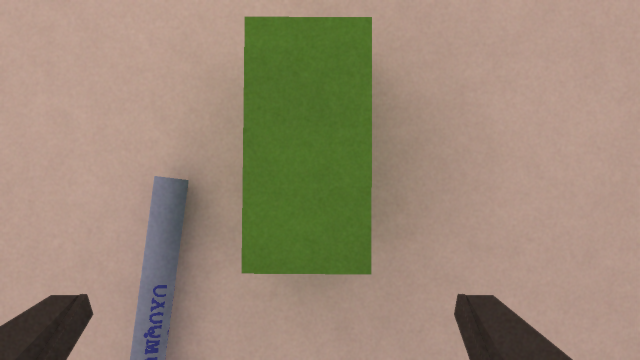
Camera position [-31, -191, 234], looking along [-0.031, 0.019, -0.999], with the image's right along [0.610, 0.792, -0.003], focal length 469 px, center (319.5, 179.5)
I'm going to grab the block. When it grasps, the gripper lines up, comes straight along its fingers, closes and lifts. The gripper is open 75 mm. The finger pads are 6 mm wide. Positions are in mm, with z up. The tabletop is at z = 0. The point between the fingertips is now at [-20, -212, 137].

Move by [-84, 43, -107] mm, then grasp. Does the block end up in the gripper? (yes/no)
no
